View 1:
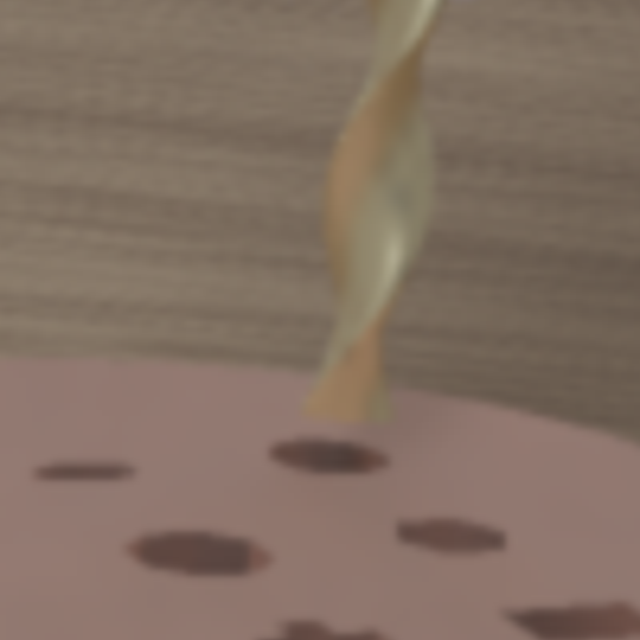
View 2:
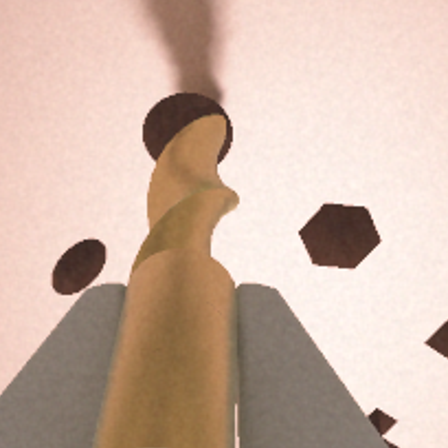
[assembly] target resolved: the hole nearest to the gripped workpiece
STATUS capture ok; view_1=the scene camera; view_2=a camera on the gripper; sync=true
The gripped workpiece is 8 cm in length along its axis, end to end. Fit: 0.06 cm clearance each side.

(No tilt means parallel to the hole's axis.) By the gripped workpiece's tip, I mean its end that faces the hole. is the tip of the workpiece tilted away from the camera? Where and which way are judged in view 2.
yes
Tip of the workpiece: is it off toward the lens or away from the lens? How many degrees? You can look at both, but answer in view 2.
Away from the lens, 9°
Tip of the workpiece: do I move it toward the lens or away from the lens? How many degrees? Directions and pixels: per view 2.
Toward the lens, 9°
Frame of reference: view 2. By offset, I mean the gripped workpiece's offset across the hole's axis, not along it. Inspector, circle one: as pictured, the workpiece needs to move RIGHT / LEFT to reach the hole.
Left
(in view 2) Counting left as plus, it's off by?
-2 mm
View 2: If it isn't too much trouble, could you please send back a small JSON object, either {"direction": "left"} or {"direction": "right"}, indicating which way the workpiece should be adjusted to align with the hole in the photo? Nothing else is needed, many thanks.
{"direction": "left"}
